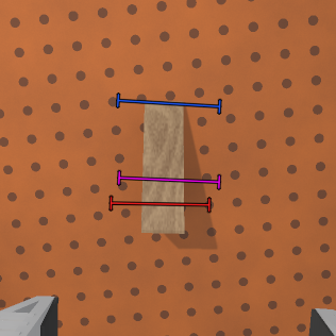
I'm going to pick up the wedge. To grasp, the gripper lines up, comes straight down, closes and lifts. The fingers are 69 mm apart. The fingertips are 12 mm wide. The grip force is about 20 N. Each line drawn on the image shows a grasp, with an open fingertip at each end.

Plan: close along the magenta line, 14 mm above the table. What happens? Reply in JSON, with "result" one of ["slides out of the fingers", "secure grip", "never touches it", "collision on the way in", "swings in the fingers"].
{"result": "secure grip"}
